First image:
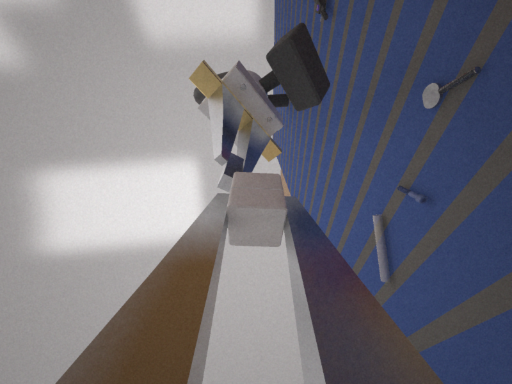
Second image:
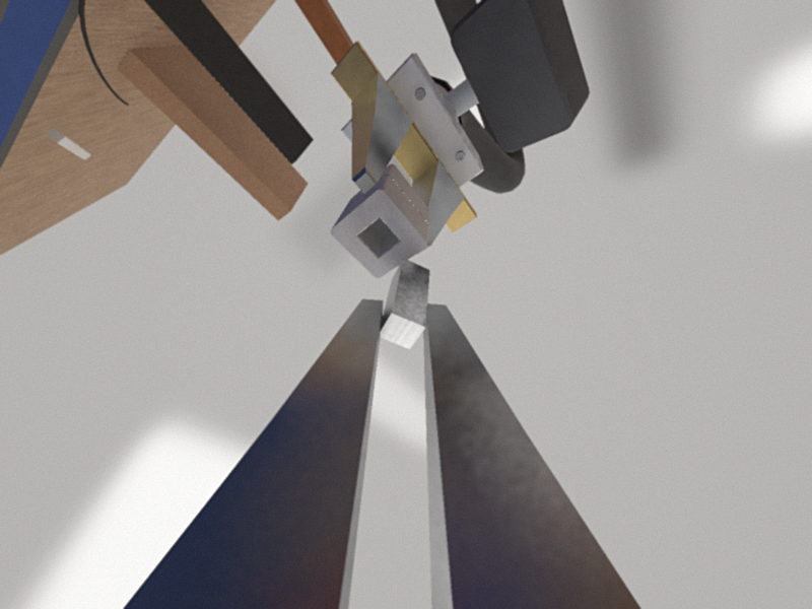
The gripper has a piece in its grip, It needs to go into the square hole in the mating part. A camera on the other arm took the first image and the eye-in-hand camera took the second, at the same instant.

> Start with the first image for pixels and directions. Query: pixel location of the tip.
(228, 184)

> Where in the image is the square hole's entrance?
(256, 192)

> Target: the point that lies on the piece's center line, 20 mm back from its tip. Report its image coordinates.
(233, 165)

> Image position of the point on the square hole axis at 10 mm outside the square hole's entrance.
(256, 181)

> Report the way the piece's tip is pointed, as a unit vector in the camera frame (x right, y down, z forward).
[-0.02, 0.58, -0.81]

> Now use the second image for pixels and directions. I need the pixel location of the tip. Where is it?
(410, 274)

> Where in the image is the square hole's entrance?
(378, 238)

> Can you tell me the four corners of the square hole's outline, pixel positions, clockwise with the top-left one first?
(357, 235), (379, 218), (400, 241), (378, 257)

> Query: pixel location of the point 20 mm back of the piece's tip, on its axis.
(403, 318)

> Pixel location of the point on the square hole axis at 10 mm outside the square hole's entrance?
(372, 256)

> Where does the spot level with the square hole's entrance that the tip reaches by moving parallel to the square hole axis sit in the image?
(411, 268)

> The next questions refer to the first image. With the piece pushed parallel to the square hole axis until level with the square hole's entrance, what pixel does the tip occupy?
(227, 188)

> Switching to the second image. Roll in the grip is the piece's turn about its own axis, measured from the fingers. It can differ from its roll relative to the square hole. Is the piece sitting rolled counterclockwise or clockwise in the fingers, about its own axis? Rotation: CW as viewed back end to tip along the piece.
Clockwise

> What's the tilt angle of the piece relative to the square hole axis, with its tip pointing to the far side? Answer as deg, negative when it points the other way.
1

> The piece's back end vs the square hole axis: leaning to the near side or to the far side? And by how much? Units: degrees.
Near side, 1 degree

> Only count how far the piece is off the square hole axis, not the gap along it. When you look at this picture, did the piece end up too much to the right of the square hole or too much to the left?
right

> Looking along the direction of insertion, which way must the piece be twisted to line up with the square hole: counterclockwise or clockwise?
clockwise

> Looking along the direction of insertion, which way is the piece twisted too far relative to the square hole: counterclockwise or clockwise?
counterclockwise

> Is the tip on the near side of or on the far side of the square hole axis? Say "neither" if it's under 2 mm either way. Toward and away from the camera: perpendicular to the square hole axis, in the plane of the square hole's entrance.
Far side

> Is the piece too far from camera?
Yes
